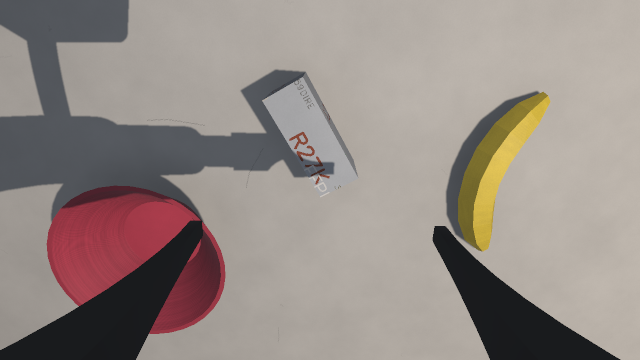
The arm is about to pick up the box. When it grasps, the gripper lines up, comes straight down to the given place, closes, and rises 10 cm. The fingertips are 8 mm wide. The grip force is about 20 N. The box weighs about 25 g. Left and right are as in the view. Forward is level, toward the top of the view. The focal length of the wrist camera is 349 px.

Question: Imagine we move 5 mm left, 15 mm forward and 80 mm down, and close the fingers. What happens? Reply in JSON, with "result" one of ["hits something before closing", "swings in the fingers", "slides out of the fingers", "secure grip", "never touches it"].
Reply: {"result": "never touches it"}

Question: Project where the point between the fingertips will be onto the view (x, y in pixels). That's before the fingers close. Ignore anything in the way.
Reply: (311, 148)

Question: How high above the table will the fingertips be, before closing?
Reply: 51 mm

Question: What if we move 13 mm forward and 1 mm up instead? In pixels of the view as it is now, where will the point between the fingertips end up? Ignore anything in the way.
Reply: (317, 204)

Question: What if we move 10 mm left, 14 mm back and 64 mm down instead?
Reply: (303, 199)

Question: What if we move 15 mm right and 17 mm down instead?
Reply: (349, 212)

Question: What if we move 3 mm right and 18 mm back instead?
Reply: (323, 263)
